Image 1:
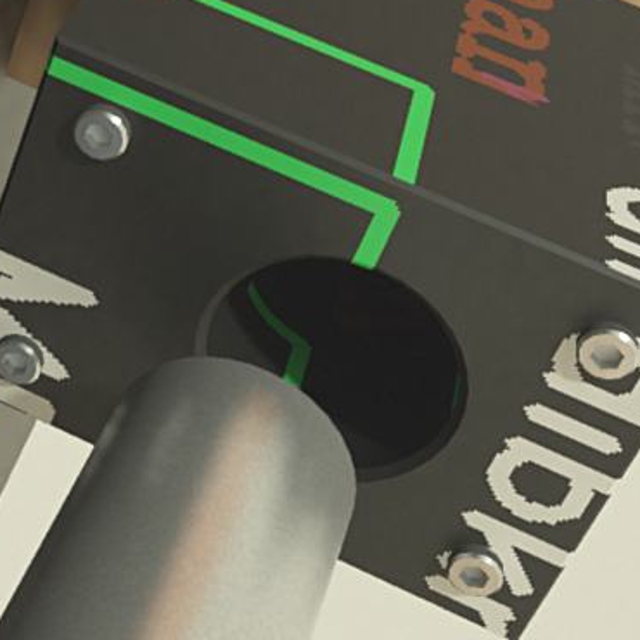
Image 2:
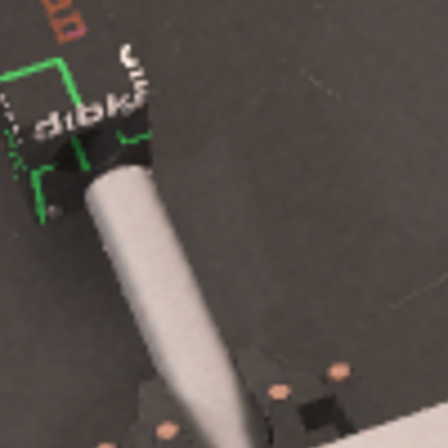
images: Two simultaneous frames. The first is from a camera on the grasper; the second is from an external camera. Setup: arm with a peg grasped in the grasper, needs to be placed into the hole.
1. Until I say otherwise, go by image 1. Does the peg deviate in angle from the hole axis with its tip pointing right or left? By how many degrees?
3 degrees right
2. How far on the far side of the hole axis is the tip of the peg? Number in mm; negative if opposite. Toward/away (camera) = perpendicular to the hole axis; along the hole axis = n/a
3.2
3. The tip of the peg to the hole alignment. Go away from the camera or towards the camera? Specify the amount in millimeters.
3.2 mm towards
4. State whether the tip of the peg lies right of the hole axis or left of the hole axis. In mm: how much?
4.6 mm left
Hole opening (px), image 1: (327, 371)
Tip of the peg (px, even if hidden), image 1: (236, 447)
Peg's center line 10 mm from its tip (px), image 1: (197, 539)
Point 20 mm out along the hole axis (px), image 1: (278, 557)
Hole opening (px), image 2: (89, 152)
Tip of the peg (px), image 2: (114, 179)
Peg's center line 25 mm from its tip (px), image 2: (150, 263)
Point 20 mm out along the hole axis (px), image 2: (116, 217)
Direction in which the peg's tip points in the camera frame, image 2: [-0.37, -0.85, 0.36]
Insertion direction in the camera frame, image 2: [-0.36, -0.84, 0.41]
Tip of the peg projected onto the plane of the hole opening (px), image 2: (104, 156)
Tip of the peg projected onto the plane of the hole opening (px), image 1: (257, 385)
